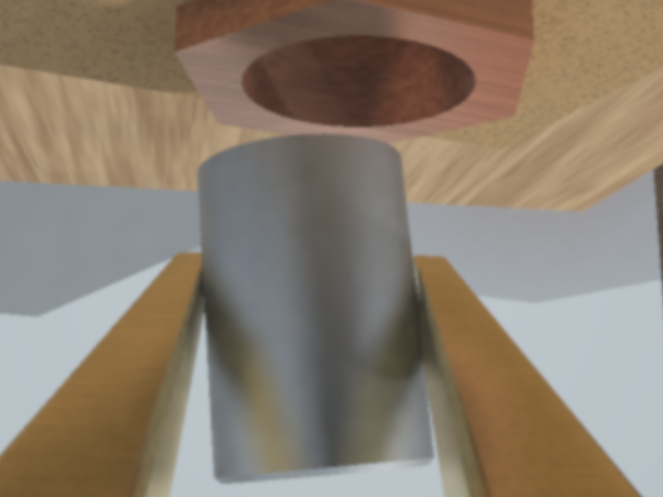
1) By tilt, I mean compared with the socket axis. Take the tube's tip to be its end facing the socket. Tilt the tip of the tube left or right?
Right
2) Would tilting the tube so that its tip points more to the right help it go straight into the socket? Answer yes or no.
yes
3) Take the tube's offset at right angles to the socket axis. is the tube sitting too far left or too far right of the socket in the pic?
too far left
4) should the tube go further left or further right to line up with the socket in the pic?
further right
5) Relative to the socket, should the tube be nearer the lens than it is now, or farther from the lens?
Nearer
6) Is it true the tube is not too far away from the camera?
No
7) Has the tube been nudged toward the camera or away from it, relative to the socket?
Away from it
